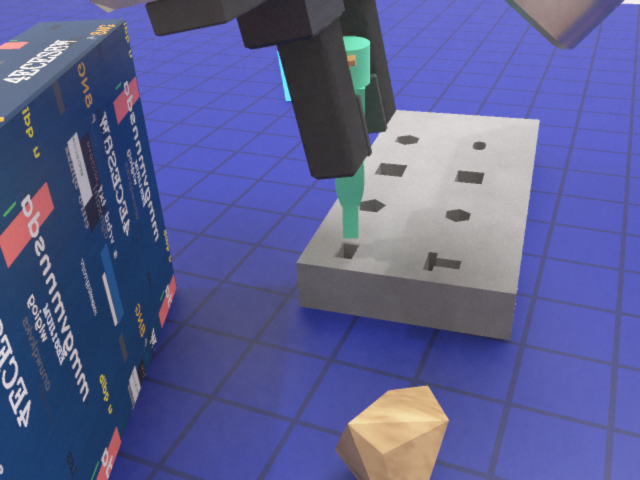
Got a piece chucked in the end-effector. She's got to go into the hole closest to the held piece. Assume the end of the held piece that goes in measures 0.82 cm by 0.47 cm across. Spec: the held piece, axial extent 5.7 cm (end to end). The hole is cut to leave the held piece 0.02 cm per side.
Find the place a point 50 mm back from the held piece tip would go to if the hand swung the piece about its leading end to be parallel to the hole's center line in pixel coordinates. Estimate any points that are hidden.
[346, 70]

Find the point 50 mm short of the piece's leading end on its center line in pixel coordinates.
[348, 69]

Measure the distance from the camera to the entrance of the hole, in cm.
20.8 cm

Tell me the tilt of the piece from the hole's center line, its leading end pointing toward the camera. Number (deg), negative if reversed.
1

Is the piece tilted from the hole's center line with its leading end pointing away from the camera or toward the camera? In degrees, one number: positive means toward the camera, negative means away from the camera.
1

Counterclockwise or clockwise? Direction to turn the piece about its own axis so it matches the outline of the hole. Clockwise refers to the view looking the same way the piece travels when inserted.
Clockwise

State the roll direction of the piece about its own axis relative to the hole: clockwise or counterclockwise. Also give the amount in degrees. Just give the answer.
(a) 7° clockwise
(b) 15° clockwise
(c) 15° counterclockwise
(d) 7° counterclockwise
c

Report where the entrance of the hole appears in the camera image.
[347, 250]

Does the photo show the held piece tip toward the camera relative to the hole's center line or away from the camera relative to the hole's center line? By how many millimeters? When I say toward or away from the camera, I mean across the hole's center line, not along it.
Toward, 0.7 mm

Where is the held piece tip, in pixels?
[350, 232]

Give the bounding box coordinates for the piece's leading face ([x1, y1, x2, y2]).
[343, 226, 358, 238]

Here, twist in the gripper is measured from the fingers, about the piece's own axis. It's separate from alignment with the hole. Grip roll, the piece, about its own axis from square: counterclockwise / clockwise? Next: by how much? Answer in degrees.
Counterclockwise, 15°

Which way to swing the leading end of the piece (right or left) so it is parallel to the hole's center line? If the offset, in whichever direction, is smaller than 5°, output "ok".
ok

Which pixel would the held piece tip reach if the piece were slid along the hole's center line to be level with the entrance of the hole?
[351, 251]
